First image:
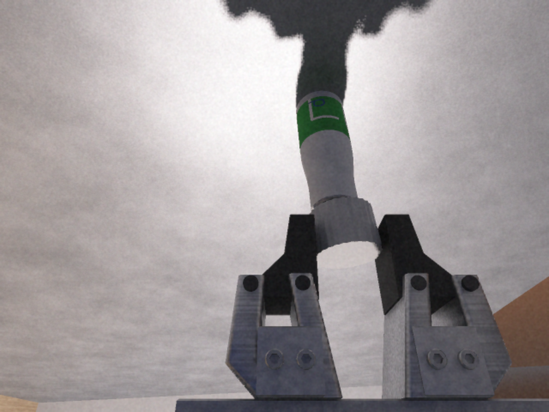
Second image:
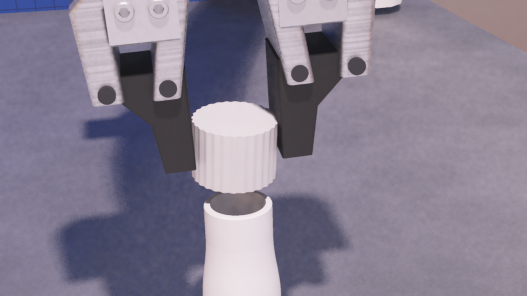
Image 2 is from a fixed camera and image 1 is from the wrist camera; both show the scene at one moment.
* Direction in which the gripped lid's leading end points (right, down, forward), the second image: [-0.03, 0.90, 0.44]
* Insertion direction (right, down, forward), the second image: [0.03, 0.92, 0.38]
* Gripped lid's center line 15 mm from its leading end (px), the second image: (234, 124)
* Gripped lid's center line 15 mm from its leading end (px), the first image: (347, 251)
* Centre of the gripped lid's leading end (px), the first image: (339, 213)
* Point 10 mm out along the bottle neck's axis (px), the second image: (236, 169)
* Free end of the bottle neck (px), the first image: (335, 209)
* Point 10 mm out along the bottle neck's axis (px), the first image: (338, 231)
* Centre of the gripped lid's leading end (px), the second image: (233, 172)
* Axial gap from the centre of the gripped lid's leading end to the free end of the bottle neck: 6.3 mm
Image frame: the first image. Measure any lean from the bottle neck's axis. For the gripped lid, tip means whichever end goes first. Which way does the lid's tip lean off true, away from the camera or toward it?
Toward
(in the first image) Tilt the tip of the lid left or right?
Right
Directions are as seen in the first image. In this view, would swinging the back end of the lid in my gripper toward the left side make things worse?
No
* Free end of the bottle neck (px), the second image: (237, 202)
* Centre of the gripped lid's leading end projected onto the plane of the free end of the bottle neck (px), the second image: (234, 192)
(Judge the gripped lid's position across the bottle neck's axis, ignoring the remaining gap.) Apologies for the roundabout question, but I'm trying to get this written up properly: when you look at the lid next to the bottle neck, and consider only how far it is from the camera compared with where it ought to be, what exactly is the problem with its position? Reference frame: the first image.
It's too close to the camera
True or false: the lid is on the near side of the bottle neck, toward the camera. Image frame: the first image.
True
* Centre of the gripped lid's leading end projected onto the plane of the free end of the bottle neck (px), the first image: (337, 200)
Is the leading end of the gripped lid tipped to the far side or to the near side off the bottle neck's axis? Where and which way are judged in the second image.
Far side
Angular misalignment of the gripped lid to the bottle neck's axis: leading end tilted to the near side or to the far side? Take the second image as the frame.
Far side
